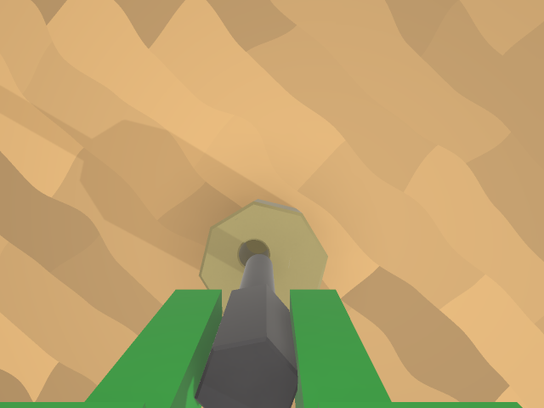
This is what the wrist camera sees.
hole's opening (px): [253, 254]
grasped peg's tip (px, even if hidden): [259, 267]
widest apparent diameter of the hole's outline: 30 px
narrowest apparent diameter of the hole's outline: 29 px
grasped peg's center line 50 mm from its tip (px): [255, 310]
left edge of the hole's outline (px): [238, 254]
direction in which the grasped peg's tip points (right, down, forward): [-0.03, -0.05, 1.00]
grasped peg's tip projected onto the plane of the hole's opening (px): [259, 267]
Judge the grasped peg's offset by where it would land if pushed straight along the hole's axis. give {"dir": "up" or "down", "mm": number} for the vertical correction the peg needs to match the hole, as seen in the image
{"dir": "up", "mm": 5}
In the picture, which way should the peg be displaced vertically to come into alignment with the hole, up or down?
Up
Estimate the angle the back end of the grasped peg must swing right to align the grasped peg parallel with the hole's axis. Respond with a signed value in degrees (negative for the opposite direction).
-1
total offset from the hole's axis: 5 mm
